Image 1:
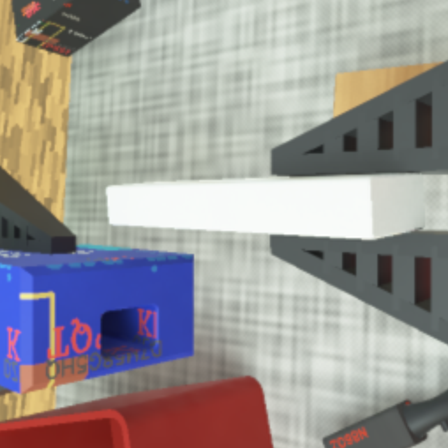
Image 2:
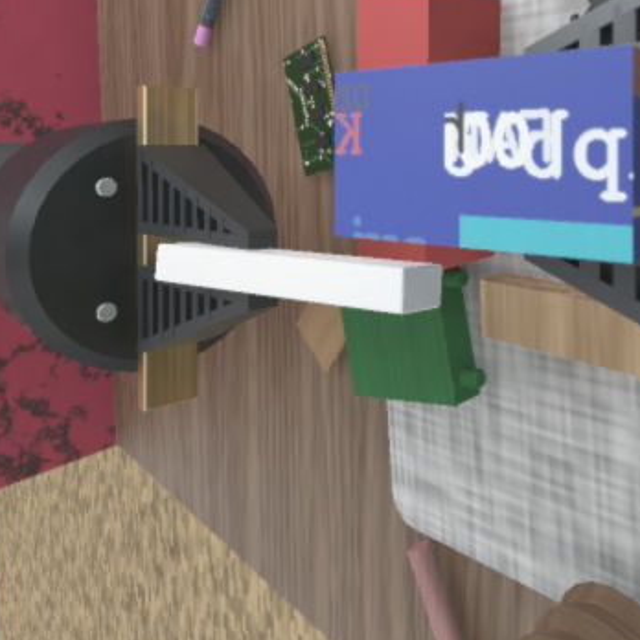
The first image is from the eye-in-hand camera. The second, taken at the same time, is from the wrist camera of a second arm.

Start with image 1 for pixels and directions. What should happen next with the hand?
Swing the grasped object's rear end 4° further from the camera, pivoting on its tip. Roll it 5° clockwise, as seen from its rear end. Shift the grasped object 28.5 mm toward the bottom of the picture and 5.1 mm further from the camera. Then guide it straight in.
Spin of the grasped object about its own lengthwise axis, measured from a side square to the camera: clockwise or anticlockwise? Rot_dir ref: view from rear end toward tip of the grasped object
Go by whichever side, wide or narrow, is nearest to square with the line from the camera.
Anticlockwise
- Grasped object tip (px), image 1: (133, 202)
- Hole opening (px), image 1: (130, 330)
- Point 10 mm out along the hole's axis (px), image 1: (158, 337)
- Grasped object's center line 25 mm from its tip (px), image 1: (201, 203)
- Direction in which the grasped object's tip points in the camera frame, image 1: [-0.65, -0.01, 0.76]
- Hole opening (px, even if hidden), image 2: (428, 136)
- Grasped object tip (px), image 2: (423, 288)
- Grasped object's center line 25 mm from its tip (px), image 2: (323, 276)
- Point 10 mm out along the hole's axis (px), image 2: (388, 137)
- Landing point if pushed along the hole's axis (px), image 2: (427, 288)
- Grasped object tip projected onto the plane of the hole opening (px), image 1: (130, 202)
